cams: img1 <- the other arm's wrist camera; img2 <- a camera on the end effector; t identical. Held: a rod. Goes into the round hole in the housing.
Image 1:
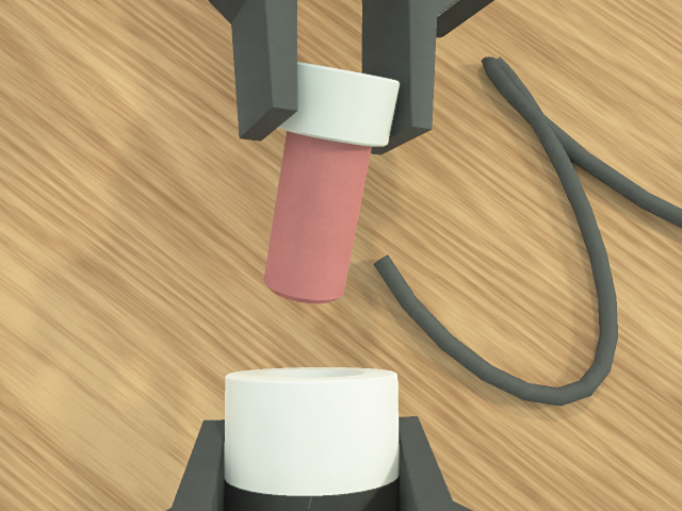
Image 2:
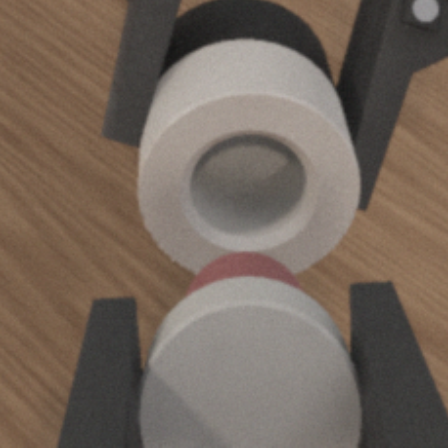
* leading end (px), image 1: (303, 290)
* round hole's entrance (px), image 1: (311, 373)
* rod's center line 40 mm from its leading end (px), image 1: (334, 112)
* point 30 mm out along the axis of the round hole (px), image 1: (311, 230)
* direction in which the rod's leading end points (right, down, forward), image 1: [-0.18, 0.95, 0.26]
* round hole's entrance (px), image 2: (249, 191)
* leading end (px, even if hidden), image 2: (245, 311)
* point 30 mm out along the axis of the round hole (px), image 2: (261, 306)
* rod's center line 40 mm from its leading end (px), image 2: (249, 392)
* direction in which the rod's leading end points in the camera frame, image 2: [0.01, 0.05, 1.00]
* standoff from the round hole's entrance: 17.6 mm
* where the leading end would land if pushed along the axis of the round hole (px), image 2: (239, 245)
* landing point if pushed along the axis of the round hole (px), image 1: (303, 369)

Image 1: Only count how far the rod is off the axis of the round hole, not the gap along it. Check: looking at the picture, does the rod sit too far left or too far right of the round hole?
Too far left

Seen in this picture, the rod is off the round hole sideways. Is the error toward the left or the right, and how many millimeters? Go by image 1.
Toward the left, 1.9 mm

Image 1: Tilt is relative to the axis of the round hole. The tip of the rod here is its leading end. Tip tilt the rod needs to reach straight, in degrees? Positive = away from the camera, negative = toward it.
-22°

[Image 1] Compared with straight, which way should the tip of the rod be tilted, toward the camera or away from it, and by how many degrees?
Toward the camera, 22°

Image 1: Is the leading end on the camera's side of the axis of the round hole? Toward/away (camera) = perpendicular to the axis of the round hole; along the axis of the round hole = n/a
no

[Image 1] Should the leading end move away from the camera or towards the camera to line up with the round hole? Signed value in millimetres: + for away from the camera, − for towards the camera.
-9.9
